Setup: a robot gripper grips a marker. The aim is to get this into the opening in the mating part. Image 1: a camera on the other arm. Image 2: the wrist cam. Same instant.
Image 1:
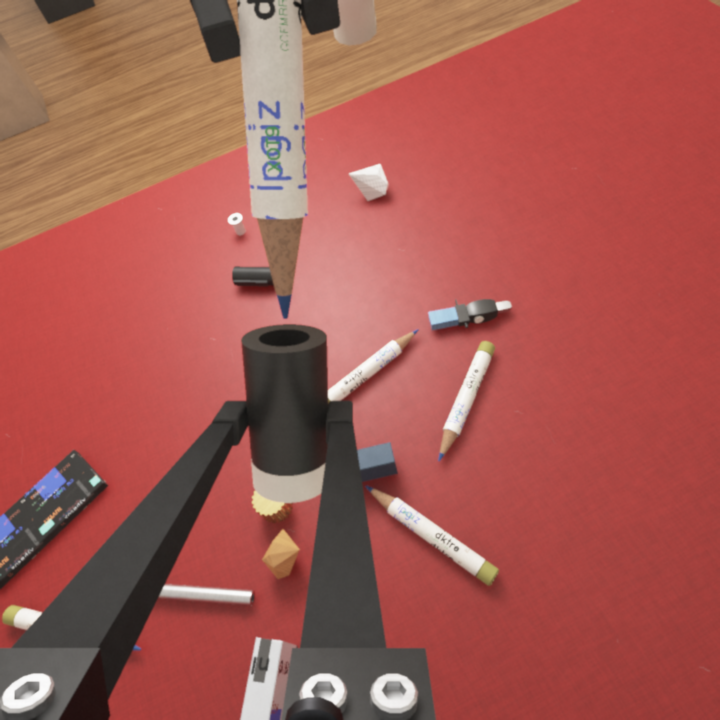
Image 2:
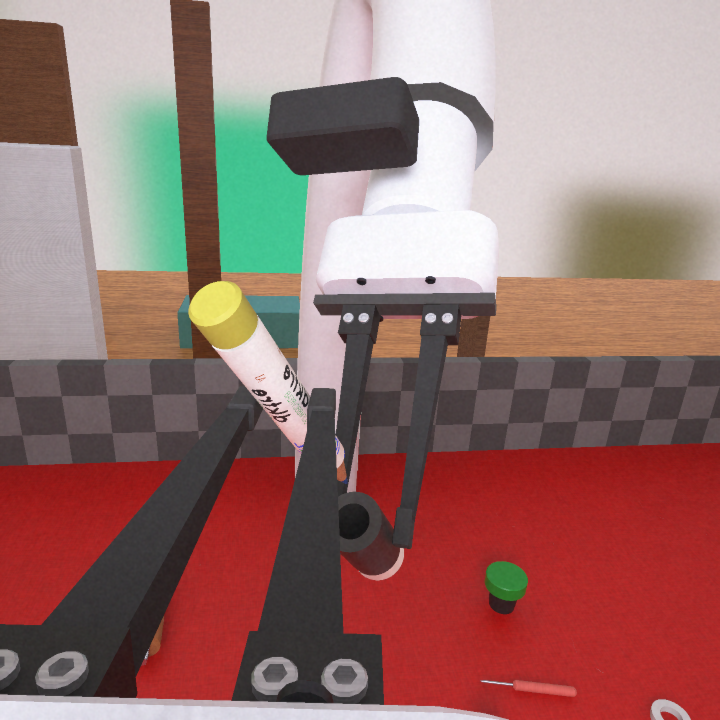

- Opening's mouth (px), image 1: (284, 337)
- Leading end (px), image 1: (285, 318)
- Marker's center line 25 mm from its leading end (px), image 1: (280, 216)
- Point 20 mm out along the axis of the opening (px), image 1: (280, 265)
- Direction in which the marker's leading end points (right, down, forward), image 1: [0.00, 0.93, 0.38]
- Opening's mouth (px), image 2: (351, 521)
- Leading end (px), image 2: (346, 482)
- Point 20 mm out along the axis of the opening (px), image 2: (337, 503)
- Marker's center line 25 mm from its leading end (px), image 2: (326, 456)
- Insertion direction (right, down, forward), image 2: [0.25, 0.54, 0.81]
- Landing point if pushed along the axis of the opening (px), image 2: (352, 491)
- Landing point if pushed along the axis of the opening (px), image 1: (287, 353)
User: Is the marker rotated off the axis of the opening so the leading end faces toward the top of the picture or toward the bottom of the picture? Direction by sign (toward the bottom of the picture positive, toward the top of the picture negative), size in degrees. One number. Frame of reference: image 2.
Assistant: 0
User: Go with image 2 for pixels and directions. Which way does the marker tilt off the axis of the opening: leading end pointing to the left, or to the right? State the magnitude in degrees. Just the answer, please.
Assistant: 0°
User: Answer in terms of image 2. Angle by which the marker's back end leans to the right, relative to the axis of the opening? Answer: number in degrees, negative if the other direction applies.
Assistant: 0
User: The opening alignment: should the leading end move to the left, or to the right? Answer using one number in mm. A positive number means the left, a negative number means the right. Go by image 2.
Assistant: 0.2
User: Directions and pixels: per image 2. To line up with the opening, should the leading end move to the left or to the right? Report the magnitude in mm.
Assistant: 0.2 mm left
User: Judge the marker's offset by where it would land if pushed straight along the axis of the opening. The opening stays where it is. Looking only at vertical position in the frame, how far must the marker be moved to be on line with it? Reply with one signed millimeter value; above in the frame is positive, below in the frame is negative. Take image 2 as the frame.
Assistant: -12.0 mm
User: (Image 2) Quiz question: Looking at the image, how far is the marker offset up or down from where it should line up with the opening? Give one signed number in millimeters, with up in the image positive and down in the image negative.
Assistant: +12.0 mm
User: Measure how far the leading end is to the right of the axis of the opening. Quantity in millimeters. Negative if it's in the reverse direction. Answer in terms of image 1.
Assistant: 0.5
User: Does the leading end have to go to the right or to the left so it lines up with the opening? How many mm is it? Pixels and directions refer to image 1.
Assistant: 0.5 mm left
